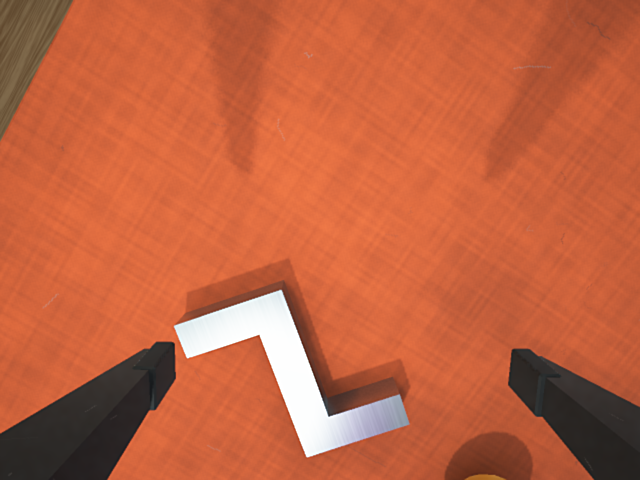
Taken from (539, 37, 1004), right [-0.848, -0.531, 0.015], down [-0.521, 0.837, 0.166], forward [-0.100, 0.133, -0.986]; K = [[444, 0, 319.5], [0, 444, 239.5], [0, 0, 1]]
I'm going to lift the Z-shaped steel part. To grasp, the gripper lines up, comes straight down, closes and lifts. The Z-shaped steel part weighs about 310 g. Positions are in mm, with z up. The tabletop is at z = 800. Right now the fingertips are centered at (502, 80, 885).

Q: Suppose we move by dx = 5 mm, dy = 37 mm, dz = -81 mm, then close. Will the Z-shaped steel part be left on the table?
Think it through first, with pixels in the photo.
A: Open fingertips: (179, 343) and (380, 347)
Their height above the table: 3 mm
Way in: clear.
The fingers overlap it by 14 mm from their tips.
Width at the pads: 53 mm
Once gripped, the pads press on it about 15° from head-on.
Weight: about 310 g
Center of mass: (295, 367), 23 mm horizontally from the middle of where it's gripped
The pads can hold that.
Answer: No

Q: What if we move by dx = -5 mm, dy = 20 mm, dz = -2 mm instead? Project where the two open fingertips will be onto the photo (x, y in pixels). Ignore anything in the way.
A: (159, 422) and (479, 427)

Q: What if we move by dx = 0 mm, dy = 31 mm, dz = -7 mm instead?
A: (134, 431) and (441, 436)
